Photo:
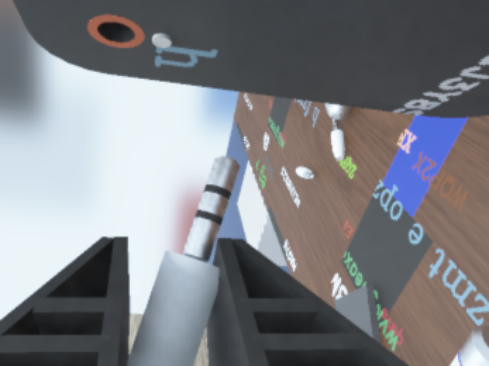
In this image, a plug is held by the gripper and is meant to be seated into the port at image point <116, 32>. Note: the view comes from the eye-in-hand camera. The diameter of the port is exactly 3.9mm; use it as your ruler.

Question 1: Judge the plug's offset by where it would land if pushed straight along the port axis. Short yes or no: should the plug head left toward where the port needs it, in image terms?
Yes

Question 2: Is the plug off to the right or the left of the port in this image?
The right

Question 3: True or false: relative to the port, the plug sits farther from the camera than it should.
True

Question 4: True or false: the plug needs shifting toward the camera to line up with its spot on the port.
True

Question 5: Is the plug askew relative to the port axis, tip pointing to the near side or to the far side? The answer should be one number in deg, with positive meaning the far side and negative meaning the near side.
2

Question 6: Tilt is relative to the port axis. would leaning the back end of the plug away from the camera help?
yes

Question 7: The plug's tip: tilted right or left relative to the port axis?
right

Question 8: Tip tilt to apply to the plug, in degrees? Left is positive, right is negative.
+14°
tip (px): (228, 159)
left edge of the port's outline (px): (97, 30)
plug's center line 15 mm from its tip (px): (192, 268)
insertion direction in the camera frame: [0.09, -0.99, 0.06]
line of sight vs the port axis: 61°
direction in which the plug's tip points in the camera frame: [0.32, -0.94, 0.10]
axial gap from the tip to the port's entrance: 9 mm
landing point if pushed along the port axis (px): (233, 92)
